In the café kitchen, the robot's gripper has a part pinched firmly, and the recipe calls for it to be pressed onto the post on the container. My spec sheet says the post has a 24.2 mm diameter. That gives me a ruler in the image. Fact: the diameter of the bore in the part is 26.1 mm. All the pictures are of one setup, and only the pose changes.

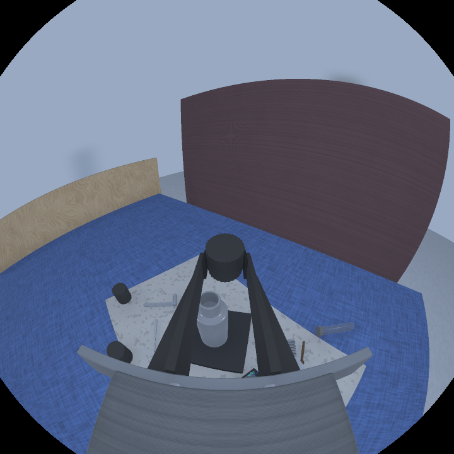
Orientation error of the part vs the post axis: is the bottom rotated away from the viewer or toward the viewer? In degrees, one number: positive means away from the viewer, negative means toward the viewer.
+11

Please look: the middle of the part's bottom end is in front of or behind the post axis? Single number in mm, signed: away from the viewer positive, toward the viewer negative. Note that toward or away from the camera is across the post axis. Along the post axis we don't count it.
+7.6

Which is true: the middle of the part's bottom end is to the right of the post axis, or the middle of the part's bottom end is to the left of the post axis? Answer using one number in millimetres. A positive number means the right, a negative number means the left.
+17.7
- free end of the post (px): (209, 299)
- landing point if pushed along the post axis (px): (225, 293)
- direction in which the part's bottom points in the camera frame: [0.00, 0.76, 0.65]

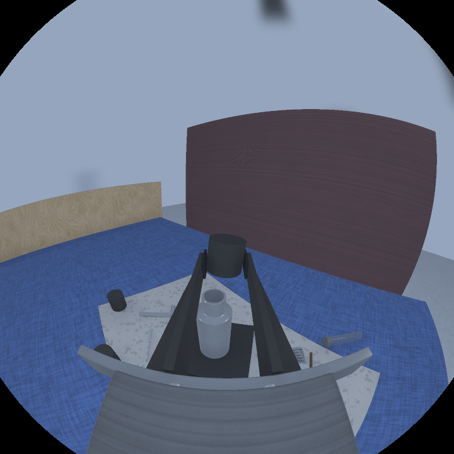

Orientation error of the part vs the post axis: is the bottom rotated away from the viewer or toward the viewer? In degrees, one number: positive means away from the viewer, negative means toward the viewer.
-6

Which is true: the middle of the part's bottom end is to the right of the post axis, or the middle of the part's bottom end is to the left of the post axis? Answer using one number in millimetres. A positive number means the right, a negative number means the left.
+8.7
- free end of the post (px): (213, 296)
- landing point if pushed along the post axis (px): (222, 296)
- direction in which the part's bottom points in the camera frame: [-0.13, 0.97, 0.21]

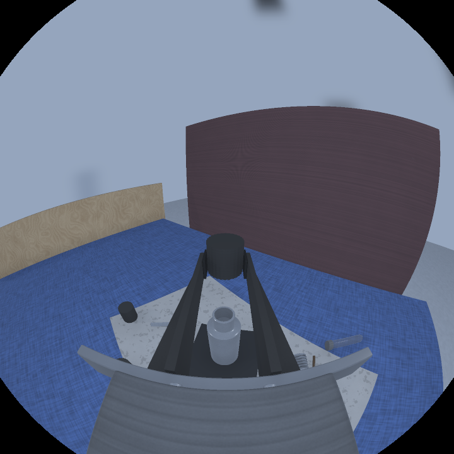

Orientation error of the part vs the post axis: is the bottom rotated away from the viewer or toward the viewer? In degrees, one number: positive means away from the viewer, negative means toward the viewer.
0

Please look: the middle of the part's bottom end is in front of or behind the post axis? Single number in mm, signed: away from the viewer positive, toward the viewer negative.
+6.2

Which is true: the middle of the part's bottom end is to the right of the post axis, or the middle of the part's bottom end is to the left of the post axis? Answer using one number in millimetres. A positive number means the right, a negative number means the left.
+1.9
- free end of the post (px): (223, 314)
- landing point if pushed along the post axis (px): (225, 310)
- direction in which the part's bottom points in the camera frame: [-0.01, 0.93, 0.36]

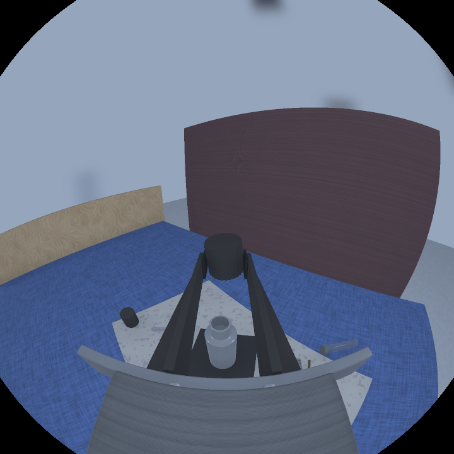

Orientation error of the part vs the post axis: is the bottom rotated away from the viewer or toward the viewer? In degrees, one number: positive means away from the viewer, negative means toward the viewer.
+2

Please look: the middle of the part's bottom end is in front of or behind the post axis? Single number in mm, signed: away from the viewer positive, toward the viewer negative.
+8.0

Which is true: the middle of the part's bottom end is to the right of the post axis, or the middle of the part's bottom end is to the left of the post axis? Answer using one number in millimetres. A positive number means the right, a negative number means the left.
+8.1
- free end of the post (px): (220, 323)
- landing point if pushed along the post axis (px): (227, 317)
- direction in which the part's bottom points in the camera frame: [0.10, 0.92, 0.39]

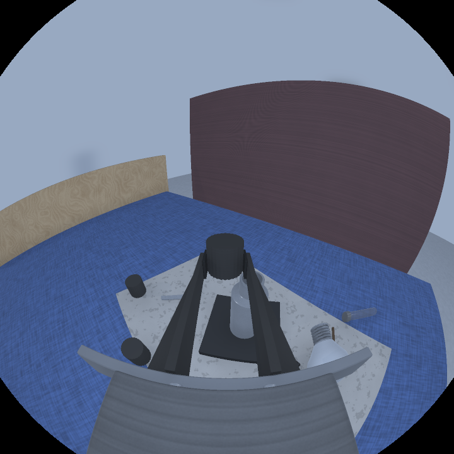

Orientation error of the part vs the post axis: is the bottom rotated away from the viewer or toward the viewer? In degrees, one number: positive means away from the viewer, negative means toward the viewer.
-8

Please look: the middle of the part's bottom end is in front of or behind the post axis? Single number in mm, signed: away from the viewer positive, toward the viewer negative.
-3.4

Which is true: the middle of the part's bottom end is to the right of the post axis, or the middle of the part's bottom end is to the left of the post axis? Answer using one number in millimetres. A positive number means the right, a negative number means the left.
-25.6
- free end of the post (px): (252, 278)
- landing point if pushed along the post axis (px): (225, 279)
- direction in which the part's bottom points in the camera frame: [0.00, 0.93, 0.35]

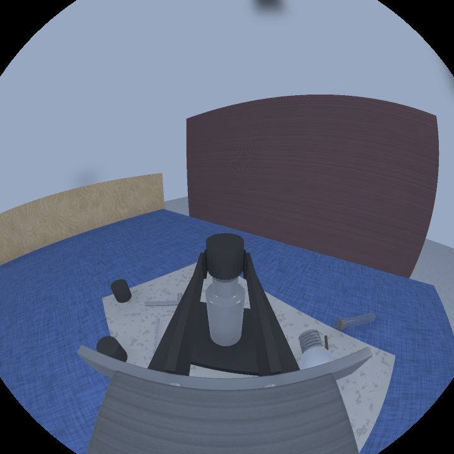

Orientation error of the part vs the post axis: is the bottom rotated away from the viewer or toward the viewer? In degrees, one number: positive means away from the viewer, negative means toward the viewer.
0

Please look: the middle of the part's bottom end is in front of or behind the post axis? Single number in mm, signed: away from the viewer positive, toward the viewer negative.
0.0

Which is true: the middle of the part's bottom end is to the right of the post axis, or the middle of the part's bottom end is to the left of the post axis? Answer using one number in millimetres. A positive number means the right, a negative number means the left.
0.0
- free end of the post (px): (225, 274)
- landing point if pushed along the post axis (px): (225, 274)
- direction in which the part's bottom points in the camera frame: [0.00, 0.93, 0.35]

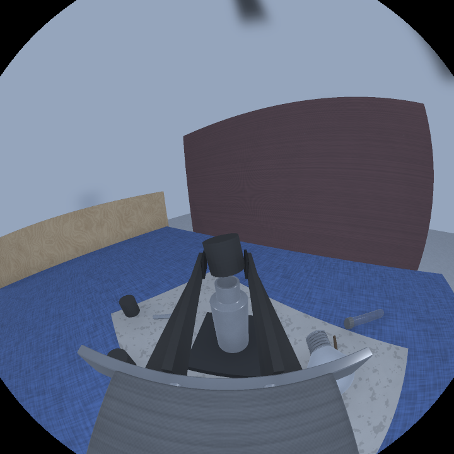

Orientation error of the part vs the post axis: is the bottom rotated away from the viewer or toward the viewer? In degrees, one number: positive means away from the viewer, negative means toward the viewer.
-9

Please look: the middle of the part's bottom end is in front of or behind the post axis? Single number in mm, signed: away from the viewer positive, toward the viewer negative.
-5.2

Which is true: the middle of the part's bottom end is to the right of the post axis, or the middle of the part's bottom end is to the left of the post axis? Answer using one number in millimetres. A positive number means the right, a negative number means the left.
+1.9
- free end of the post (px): (226, 281)
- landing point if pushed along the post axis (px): (229, 284)
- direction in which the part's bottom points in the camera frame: [0.22, 0.97, 0.13]

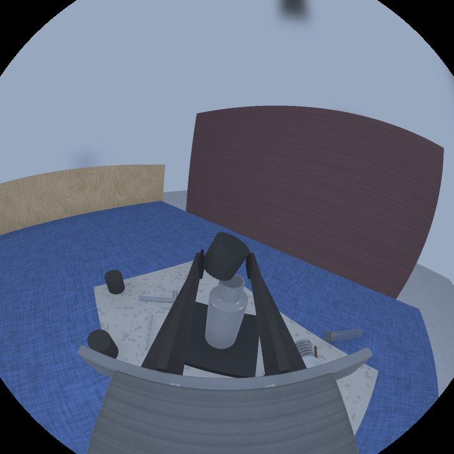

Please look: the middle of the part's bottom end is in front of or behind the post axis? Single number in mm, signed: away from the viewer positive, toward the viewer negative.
+1.4

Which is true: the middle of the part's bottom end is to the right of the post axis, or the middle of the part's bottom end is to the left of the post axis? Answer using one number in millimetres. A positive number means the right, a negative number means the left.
-14.8
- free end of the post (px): (232, 280)
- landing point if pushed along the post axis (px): (216, 276)
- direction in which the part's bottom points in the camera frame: [-0.47, 0.82, 0.33]
